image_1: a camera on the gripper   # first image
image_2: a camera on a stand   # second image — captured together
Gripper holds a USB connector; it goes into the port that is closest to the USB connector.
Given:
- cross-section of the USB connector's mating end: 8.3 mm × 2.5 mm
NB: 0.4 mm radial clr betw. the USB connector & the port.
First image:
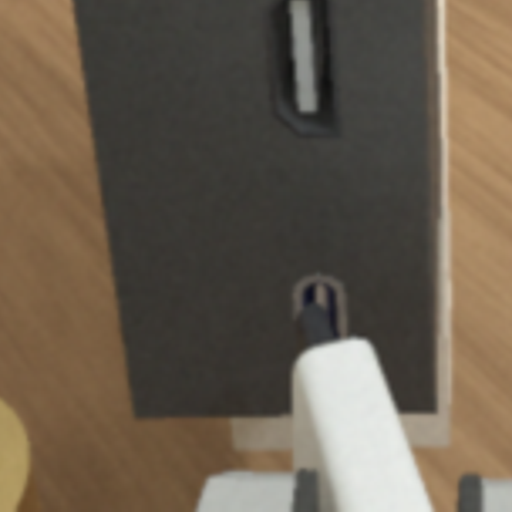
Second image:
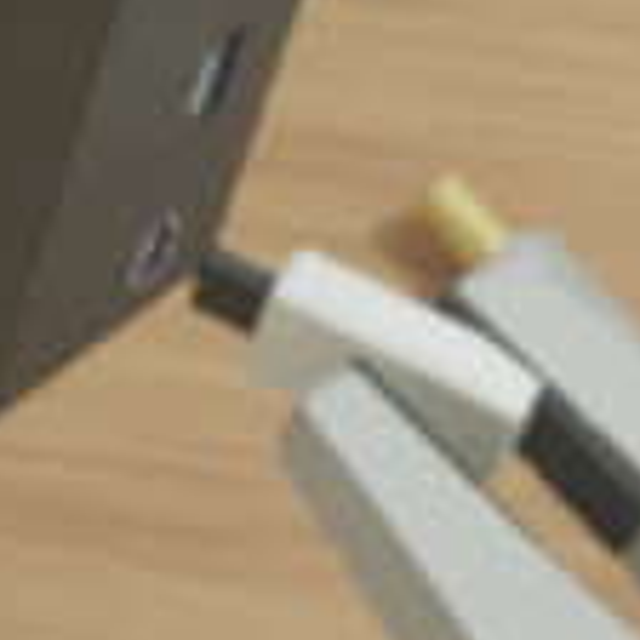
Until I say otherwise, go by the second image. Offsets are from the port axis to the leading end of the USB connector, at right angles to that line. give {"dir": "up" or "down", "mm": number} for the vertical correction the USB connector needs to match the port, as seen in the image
{"dir": "down", "mm": 1}
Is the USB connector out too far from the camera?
No
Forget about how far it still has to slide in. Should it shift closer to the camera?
No
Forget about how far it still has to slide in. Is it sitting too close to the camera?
Yes
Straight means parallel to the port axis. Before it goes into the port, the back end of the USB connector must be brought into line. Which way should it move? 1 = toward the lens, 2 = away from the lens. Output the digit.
1
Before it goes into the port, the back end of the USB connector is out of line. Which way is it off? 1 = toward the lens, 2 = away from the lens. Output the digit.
2
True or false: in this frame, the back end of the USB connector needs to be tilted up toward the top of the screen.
False
